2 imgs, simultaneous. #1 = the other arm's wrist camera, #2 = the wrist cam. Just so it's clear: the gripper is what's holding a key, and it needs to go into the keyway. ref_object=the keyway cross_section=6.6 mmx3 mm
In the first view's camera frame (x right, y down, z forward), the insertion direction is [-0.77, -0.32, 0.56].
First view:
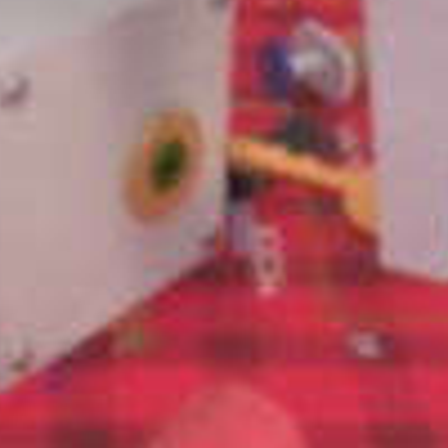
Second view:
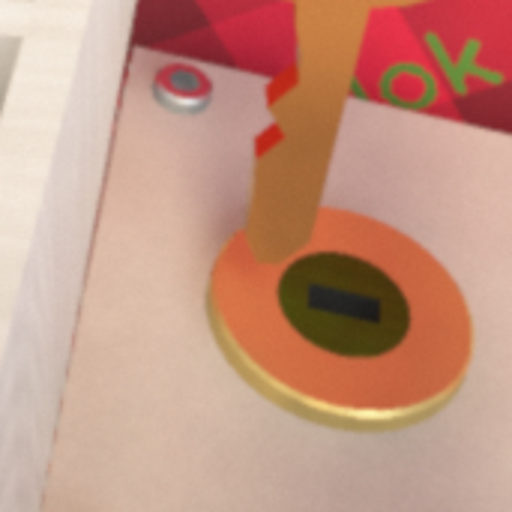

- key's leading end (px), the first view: (224, 147)
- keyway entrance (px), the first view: (168, 166)
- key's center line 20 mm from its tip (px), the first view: (311, 173)
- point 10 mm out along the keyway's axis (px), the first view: (208, 182)
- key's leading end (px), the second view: (266, 251)
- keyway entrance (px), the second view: (344, 303)
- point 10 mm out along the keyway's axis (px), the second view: (371, 224)
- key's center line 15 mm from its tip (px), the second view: (296, 127)
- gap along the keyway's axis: 8 mm
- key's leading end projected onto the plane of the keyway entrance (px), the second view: (247, 311)
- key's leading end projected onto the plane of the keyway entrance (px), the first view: (195, 136)
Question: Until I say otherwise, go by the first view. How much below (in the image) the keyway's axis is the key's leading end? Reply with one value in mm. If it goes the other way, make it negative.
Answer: -8
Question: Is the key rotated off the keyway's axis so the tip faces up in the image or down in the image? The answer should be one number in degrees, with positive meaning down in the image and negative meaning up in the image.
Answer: 4
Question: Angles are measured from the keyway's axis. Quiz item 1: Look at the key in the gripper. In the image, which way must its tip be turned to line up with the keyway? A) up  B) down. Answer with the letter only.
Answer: A
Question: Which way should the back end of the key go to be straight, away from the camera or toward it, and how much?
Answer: Toward the camera, 2 degrees.
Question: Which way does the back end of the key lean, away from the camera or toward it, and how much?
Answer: Away from the camera, 2 degrees.
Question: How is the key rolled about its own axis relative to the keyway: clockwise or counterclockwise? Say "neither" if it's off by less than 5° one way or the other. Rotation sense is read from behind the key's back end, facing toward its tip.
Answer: counterclockwise
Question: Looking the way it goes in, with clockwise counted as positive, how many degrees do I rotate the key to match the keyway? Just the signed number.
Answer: +9
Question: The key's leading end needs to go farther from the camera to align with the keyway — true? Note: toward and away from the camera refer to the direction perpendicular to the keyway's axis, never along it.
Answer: no
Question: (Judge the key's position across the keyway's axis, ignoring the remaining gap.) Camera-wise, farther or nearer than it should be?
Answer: Farther
